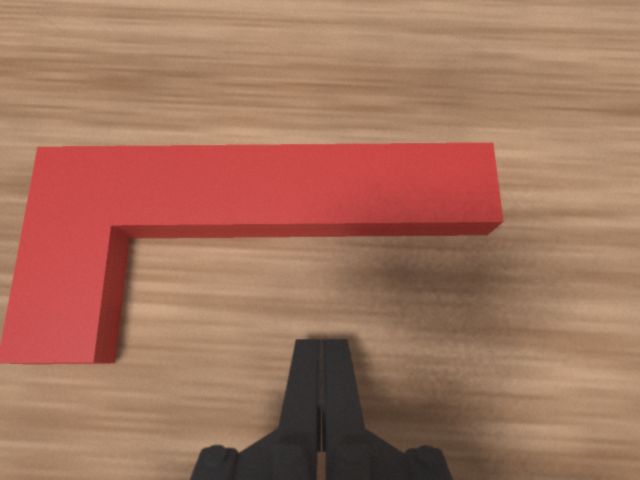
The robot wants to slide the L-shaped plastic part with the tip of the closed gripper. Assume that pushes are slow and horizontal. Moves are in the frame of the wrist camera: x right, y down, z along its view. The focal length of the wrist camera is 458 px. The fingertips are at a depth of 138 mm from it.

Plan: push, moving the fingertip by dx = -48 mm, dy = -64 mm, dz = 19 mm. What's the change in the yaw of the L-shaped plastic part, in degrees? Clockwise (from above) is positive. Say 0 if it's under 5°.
0

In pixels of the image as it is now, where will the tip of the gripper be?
(180, 159)
